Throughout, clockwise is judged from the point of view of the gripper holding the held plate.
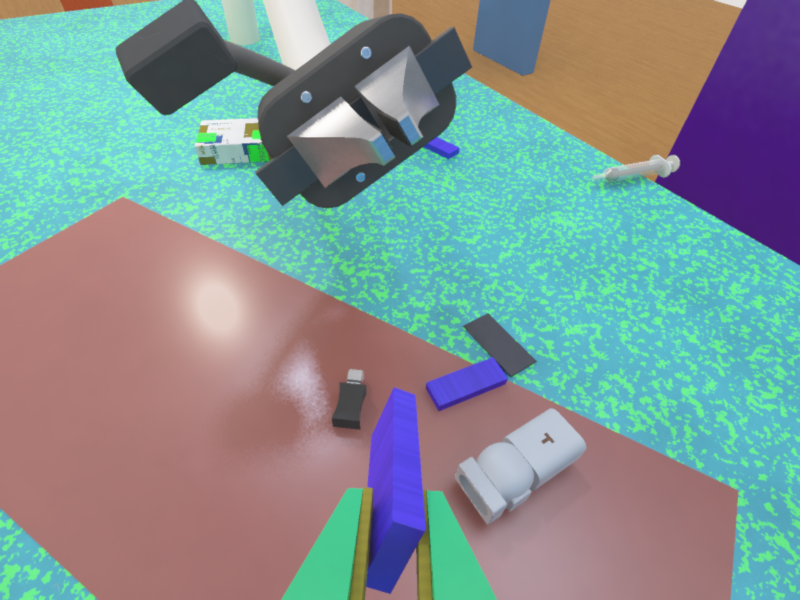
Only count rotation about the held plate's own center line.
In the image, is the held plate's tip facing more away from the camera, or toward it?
away
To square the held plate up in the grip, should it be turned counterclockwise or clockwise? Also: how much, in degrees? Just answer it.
counterclockwise, 20°
